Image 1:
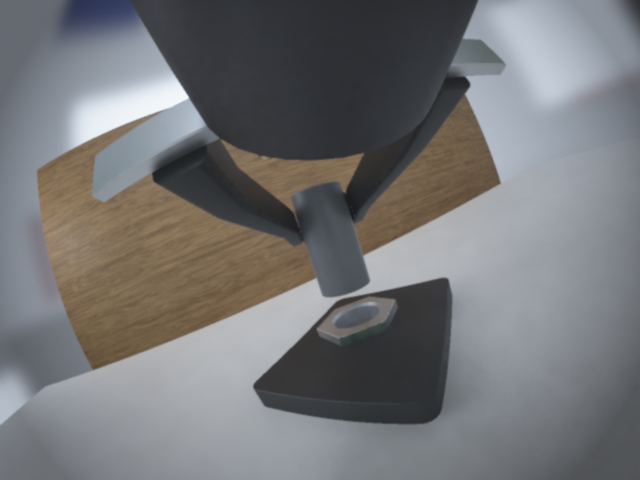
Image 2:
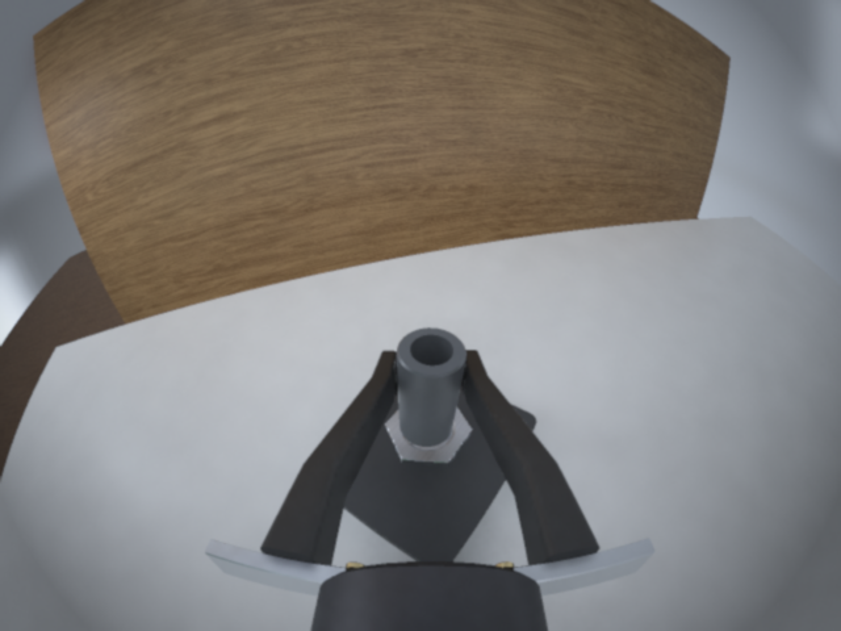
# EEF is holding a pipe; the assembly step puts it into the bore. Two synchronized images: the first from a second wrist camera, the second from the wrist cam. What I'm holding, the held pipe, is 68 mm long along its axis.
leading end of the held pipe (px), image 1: [345, 286]
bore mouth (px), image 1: [356, 314]
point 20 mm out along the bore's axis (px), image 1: [347, 291]
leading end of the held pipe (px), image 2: [426, 423]
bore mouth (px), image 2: [428, 427]
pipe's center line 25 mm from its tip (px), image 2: [427, 401]
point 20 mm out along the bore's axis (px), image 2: [428, 412]
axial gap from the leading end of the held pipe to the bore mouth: 27.4 mm
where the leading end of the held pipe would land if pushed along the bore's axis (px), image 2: [426, 443]
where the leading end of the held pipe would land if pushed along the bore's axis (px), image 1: [358, 321]
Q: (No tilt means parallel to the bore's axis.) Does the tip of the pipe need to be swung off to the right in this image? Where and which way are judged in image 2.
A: Yes.
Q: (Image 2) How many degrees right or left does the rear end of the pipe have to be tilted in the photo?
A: 3° left.
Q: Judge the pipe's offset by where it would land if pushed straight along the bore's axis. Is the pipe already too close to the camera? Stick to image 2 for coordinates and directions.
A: Yes
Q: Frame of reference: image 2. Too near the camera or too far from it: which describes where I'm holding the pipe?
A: Too near the camera.
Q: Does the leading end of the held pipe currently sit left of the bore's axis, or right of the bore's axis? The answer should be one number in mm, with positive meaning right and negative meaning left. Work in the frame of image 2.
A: -1.4
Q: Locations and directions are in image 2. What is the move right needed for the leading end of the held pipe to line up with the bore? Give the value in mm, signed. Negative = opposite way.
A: +1.4
